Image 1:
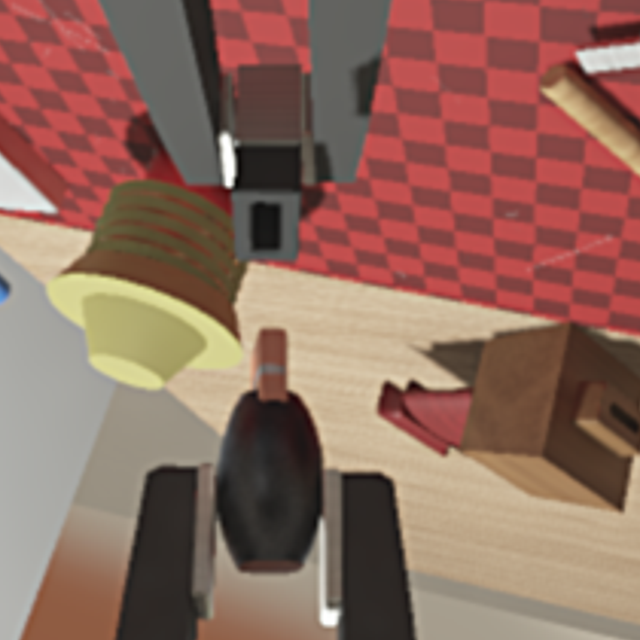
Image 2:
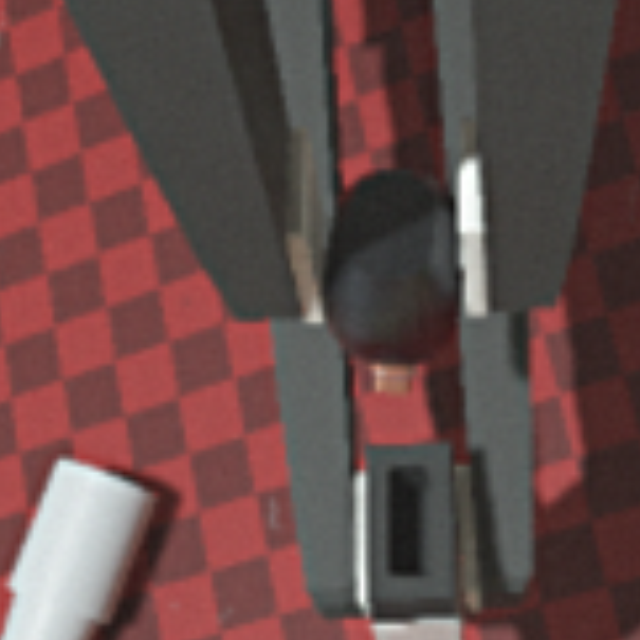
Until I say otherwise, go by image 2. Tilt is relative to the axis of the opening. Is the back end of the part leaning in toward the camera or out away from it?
toward
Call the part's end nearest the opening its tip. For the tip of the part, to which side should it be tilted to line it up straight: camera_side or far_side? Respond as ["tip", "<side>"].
["tip", "camera_side"]
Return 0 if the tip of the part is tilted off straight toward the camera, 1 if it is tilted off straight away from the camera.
1
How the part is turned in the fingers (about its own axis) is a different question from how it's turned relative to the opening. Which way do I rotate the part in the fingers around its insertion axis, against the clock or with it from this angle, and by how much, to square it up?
Against the clock, 7°
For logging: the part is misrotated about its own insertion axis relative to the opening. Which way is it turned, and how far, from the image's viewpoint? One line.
clockwise 7 degrees
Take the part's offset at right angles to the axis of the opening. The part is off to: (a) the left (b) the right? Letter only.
b
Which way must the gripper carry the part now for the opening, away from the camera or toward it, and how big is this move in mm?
Toward the camera, 11.4 mm.
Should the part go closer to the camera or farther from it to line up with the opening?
Closer
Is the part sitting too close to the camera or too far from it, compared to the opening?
Too far
